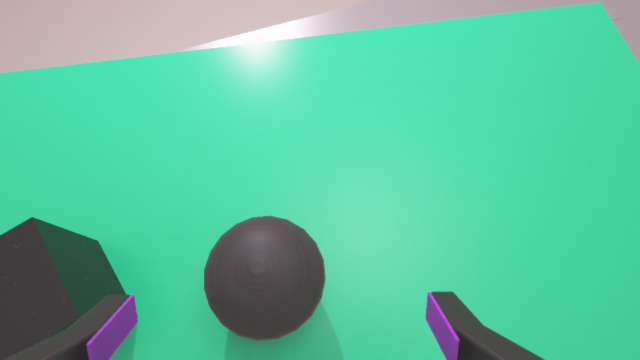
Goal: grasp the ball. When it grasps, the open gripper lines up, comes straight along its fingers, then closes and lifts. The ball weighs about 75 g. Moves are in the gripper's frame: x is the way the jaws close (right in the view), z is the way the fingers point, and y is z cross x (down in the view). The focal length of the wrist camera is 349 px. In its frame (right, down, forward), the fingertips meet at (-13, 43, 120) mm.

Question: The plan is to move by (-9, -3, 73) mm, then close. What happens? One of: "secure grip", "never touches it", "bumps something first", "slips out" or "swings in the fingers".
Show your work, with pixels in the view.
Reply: Open fingertips: (185, 223) and (368, 222)
Their height above the table: 36 mm
Way in: clear.
The fingers overlap it by 36 mm from their tips.
They meet a corner or a slope.
That's too steep for friction to hold.
Answer: slips out

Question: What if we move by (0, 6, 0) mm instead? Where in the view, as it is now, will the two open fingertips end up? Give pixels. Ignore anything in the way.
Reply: (138, 324) and (424, 321)

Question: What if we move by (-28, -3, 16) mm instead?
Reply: (82, 277) and (341, 275)

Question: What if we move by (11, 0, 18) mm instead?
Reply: (187, 280) and (439, 278)
